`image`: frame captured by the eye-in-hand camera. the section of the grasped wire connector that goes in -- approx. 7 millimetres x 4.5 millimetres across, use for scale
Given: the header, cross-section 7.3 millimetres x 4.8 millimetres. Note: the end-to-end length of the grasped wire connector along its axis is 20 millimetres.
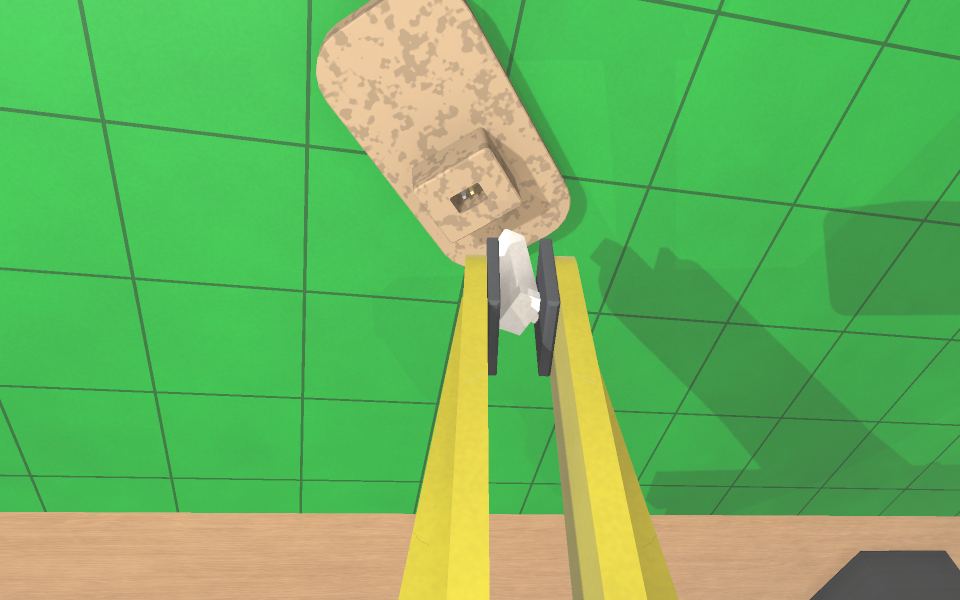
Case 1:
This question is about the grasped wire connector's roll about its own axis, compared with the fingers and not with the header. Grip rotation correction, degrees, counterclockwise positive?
+28°
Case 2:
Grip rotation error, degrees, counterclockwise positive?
-28°
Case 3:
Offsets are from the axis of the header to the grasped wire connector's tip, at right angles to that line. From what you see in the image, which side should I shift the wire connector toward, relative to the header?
The left
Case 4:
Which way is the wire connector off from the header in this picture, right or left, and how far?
Right, 5.3 mm
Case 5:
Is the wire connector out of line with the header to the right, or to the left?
right
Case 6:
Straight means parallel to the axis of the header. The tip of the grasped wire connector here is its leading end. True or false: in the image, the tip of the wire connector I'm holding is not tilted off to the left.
True
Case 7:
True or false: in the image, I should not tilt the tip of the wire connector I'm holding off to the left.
False
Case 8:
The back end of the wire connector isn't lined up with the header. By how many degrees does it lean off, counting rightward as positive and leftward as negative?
-2°
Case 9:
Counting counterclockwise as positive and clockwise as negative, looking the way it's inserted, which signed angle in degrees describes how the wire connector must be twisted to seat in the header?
-32°
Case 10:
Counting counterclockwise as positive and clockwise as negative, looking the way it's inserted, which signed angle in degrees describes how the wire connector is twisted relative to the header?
32°
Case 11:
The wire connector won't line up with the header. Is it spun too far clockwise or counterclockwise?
It's spun 32° too far counterclockwise.
